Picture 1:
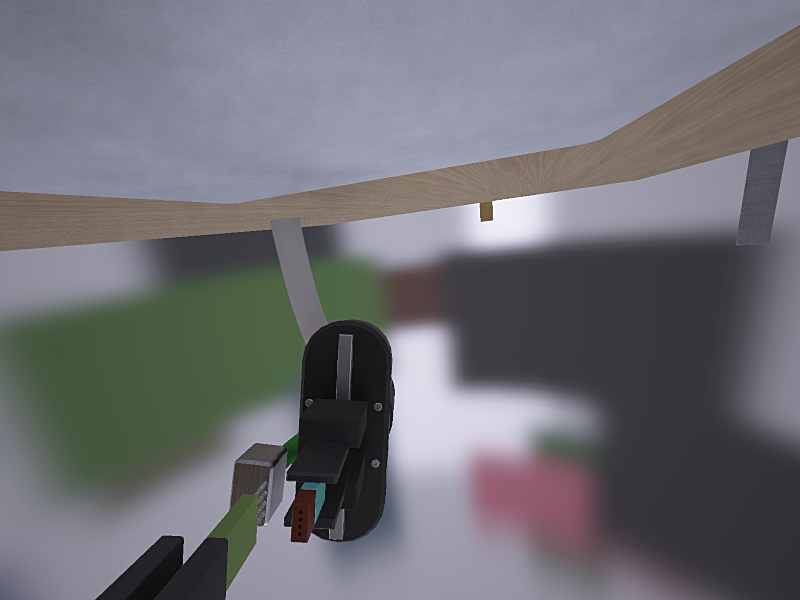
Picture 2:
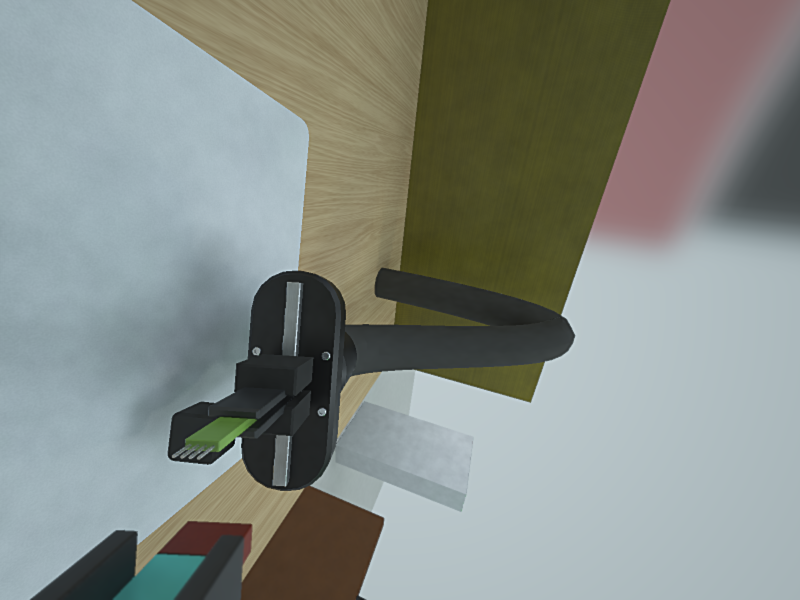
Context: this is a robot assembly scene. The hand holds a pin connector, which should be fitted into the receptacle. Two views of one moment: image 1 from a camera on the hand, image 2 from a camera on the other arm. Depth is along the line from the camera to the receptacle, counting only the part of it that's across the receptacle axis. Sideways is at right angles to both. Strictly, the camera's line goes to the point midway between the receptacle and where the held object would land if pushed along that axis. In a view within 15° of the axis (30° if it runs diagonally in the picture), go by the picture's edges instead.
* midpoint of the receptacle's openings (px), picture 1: [299, 523]
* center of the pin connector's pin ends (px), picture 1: [264, 497]
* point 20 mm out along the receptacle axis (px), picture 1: [275, 574]
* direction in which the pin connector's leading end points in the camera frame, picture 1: [0.01, 0.02, 1.00]
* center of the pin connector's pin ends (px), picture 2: [186, 457]
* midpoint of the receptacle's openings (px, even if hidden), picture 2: [220, 535]
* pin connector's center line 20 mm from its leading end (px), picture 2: [223, 429]
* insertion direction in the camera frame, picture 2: [0.01, -0.01, -1.00]
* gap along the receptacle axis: 27.9 mm
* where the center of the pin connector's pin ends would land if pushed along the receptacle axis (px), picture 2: [93, 525]
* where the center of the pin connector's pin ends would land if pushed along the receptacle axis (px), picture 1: [301, 447]

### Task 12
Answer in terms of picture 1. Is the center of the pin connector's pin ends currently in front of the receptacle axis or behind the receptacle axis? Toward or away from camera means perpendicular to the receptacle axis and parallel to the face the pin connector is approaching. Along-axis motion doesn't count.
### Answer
in front

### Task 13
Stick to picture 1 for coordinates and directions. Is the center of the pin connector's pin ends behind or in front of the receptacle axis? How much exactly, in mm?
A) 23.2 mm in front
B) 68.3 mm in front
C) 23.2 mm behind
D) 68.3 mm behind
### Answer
A

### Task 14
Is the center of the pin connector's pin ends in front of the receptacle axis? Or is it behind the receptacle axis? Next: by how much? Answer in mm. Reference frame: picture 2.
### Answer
17.6 mm behind

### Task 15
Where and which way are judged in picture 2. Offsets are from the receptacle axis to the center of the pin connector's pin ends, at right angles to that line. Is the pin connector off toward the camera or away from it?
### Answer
away
